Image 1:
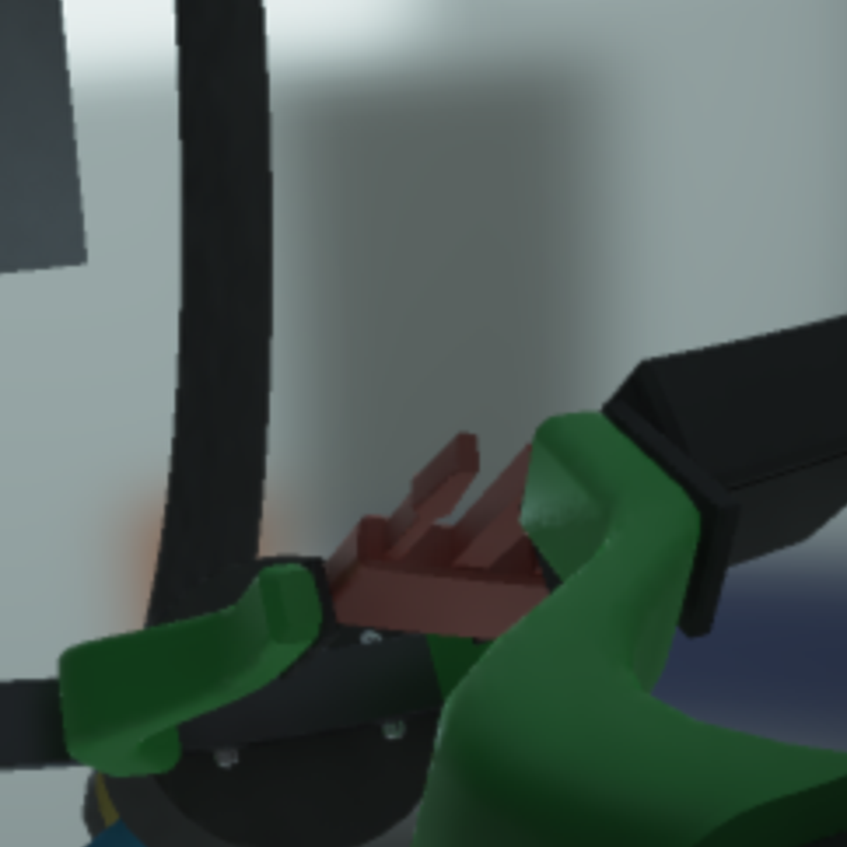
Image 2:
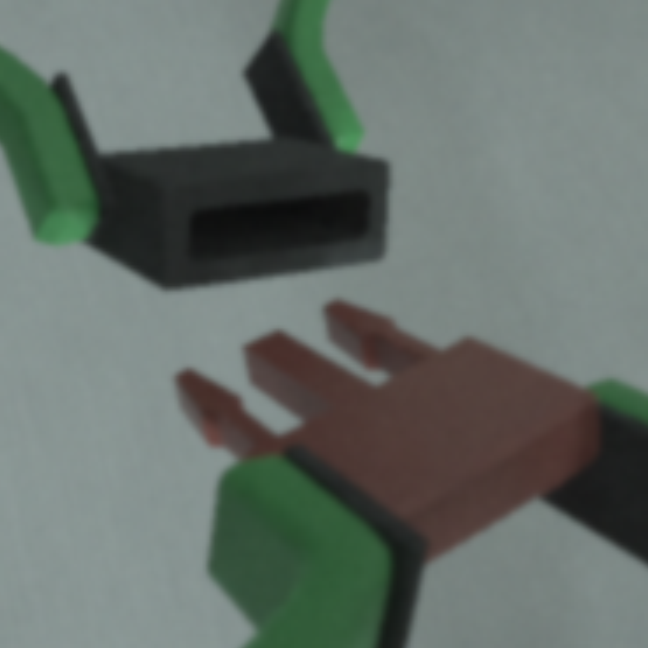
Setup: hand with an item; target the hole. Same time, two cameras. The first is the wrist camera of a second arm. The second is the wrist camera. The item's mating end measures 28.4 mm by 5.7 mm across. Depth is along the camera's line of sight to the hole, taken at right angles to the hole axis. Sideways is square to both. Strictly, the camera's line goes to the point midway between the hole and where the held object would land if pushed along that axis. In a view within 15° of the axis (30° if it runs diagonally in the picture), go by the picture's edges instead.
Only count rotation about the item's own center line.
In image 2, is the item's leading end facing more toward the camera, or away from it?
away
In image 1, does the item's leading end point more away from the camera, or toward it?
toward
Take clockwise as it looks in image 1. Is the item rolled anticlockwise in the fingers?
no
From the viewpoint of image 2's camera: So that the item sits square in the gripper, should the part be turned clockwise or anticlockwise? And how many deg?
17° clockwise
